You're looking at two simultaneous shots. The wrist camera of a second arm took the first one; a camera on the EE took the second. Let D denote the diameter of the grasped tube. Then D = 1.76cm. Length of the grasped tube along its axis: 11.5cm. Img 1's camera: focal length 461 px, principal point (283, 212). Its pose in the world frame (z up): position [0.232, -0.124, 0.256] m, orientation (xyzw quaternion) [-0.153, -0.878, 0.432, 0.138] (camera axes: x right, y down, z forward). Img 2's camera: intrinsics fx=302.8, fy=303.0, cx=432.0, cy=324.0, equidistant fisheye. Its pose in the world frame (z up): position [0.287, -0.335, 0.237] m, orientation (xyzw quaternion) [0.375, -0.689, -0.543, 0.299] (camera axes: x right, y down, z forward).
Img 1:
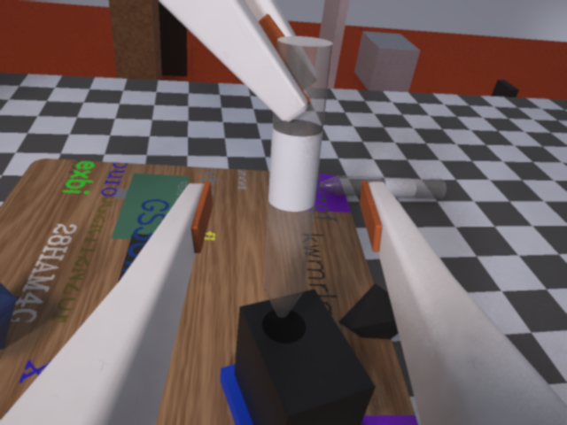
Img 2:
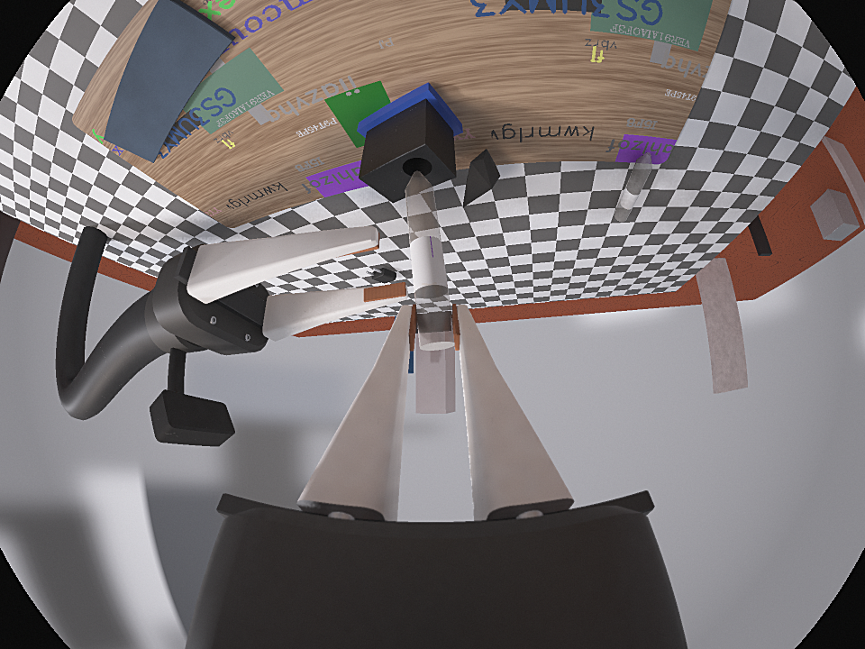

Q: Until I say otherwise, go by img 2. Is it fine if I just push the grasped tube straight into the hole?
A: No. Tilt the grasped tube's rear end 5.8° to the left and 4.0° away from the viewer, pivoting on its tip. Move the grasped tube 1.8 mm away from the viewer. Then slide it straight in.

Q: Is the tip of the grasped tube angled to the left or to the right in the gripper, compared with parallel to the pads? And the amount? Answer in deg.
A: 6.0° left
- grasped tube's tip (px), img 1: (281, 314)
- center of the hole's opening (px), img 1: (284, 325)
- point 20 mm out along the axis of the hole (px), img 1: (289, 294)
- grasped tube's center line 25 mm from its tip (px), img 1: (285, 268)
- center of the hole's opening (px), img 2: (417, 167)
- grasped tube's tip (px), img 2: (417, 173)
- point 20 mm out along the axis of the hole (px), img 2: (416, 189)
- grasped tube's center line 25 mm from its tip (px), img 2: (420, 201)
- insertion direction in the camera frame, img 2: [0.00, -0.97, 0.23]
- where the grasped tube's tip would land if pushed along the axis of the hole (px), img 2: (417, 165)
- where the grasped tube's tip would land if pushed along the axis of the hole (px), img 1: (280, 324)
